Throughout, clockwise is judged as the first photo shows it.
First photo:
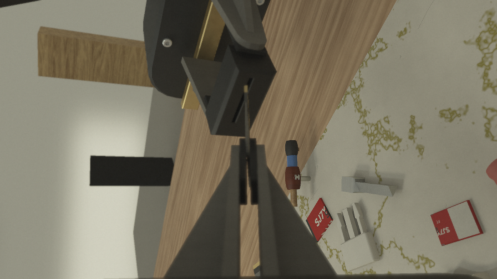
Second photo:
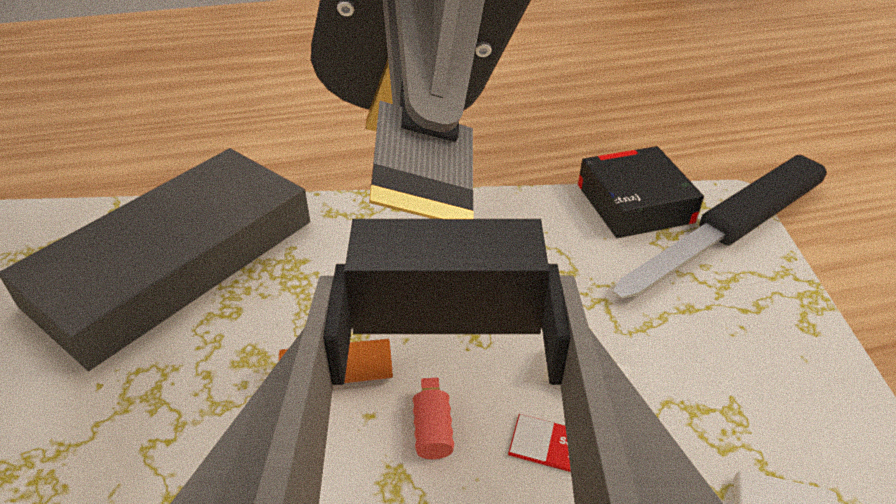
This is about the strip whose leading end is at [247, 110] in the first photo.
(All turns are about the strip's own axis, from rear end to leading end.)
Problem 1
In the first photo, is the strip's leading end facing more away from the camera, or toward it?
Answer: Away
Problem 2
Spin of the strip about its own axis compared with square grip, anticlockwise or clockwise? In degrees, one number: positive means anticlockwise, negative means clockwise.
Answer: +2.0
